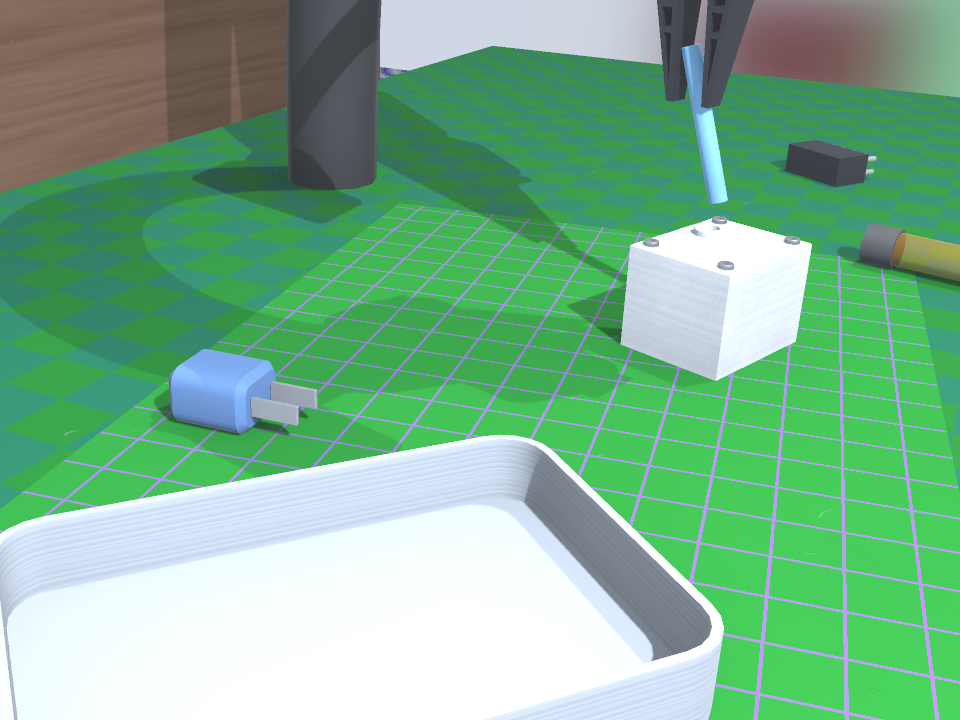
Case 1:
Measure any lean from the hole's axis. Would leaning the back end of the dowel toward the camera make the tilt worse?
No

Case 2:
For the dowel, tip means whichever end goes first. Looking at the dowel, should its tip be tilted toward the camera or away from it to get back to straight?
away

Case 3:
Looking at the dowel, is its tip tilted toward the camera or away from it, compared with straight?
toward

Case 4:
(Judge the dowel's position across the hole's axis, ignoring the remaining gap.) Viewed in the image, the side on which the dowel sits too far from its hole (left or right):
Right

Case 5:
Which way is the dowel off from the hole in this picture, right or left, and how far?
Right, 2.0 mm

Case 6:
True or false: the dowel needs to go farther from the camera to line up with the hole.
False

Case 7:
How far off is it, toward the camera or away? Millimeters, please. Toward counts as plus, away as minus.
-2.0 mm

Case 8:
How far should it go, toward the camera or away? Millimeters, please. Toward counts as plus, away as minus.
+2.0 mm

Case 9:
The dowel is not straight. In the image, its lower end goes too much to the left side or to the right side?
right

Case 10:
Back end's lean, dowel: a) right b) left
b
